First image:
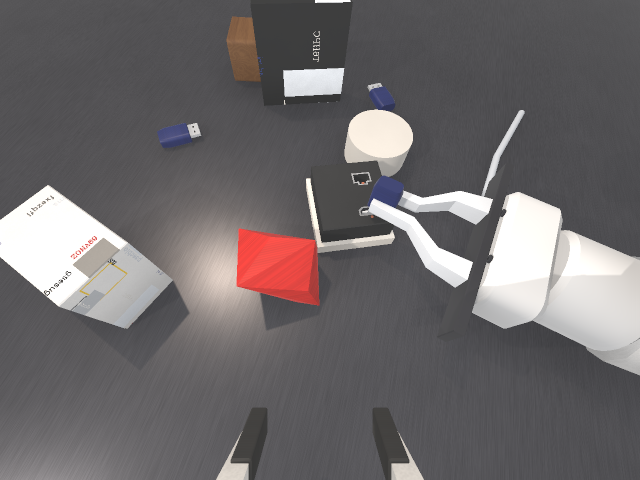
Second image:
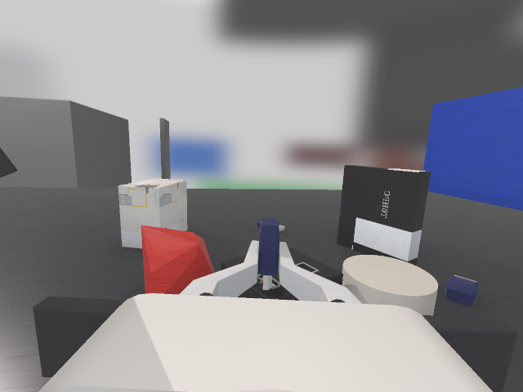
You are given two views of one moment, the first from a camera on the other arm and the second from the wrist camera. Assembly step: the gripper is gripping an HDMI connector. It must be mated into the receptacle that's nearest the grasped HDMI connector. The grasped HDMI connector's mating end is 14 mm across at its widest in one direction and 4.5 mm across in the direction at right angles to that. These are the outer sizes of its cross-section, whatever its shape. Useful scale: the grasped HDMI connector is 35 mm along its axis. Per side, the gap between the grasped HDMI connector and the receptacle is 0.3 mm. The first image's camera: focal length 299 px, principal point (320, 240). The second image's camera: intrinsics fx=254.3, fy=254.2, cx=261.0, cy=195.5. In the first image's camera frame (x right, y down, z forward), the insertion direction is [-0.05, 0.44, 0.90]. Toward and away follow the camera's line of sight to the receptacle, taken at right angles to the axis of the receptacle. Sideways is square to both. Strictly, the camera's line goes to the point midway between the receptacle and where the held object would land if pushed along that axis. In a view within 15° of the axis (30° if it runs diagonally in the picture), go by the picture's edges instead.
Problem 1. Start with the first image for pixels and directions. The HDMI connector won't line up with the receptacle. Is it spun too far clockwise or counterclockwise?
It's spun 37° too far clockwise.

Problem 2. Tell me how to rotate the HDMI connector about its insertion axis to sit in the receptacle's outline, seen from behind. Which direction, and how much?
Counterclockwise, 37 degrees
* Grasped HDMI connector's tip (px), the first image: (378, 213)
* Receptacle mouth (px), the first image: (370, 210)
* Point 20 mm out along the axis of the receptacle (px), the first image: (376, 194)
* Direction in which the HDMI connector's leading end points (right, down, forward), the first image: [-0.05, 0.44, 0.90]
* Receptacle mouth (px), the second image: (268, 280)
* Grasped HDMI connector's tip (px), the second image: (267, 283)
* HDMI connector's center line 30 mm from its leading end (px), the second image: (269, 229)
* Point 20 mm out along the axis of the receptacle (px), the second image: (270, 246)
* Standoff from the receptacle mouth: 2 mm
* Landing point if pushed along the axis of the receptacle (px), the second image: (267, 286)
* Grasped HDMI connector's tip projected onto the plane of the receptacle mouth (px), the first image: (377, 215)
